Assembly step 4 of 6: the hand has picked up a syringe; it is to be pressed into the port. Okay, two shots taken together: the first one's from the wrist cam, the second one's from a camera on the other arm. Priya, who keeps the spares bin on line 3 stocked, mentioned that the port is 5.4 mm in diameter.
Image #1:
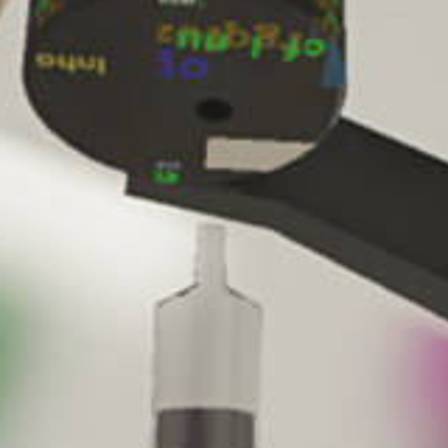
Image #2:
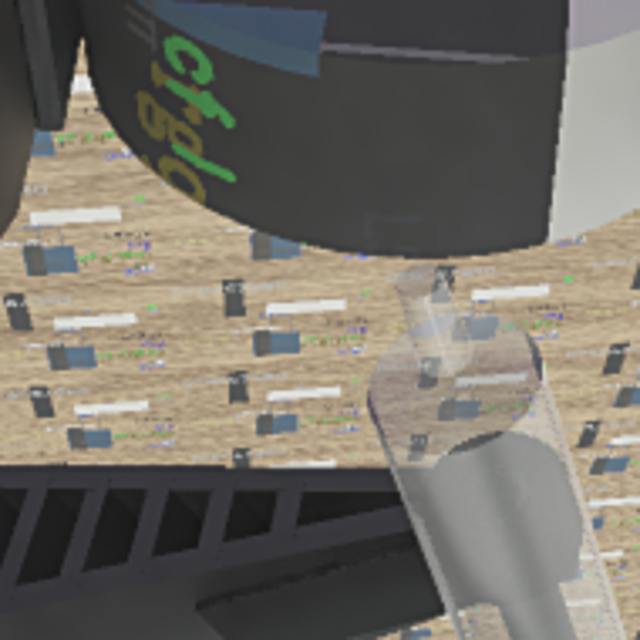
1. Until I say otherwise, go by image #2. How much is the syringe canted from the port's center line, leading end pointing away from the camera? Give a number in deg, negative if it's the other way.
1
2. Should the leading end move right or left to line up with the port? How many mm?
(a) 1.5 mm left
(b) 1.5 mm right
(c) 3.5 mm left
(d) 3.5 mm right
b
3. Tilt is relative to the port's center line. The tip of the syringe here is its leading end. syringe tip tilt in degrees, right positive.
-16
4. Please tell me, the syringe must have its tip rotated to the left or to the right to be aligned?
To the right.
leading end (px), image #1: [211, 226]
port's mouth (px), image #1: [213, 110]
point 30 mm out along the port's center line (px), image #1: [208, 296]
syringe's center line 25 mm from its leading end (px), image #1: [206, 412]
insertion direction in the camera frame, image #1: [0.01, -0.90, 0.45]
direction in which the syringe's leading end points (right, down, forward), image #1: [0.02, -0.98, 0.18]
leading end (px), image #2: [419, 280]
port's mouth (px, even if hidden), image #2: [451, 75]
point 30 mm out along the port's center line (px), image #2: [435, 370]
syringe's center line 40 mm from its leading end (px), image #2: [530, 600]
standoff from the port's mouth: 20.2 mm
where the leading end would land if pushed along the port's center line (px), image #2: [429, 74]
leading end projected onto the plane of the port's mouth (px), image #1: [214, 103]
